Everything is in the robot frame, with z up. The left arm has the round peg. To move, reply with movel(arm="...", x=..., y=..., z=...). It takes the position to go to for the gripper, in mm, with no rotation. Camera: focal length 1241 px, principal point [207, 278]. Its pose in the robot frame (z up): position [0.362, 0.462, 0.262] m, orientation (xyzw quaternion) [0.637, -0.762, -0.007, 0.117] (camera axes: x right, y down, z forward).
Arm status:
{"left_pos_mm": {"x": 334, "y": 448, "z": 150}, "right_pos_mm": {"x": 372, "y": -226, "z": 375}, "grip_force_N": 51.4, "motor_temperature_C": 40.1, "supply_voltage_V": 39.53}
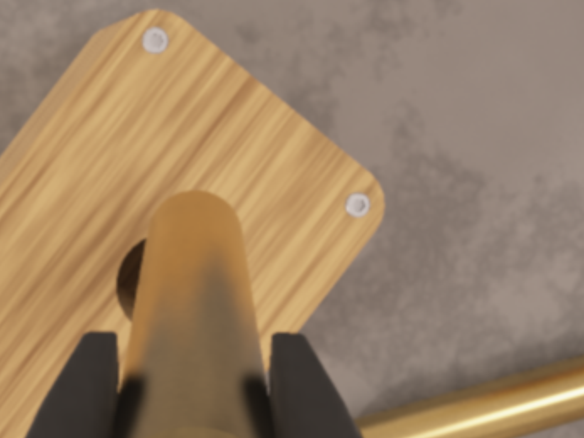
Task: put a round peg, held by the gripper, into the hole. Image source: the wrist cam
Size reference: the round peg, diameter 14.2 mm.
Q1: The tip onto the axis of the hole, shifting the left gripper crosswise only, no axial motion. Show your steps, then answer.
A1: Now at {"x": 334, "y": 448, "z": 150}
Move by {"x": -10, "y": 3, "z": 0}
x: 334 - 10 = 324
y: 448 + 3 = 451
z: 150 + 0 = 150
Final answer: movel(arm="left", x=324, y=451, z=150)
